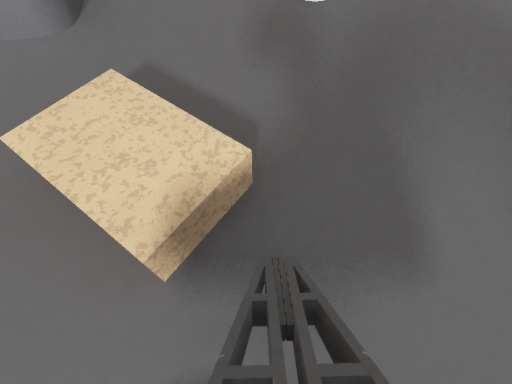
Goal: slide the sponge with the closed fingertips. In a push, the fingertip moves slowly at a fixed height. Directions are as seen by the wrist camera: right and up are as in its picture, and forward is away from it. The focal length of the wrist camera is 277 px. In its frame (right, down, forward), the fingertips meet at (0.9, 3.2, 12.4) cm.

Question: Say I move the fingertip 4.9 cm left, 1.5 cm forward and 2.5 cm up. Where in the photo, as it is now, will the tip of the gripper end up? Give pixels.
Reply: (177, 205)

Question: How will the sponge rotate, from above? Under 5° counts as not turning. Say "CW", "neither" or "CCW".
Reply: neither

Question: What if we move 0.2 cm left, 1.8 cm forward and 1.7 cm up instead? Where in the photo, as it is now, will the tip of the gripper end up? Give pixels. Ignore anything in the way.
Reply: (270, 220)
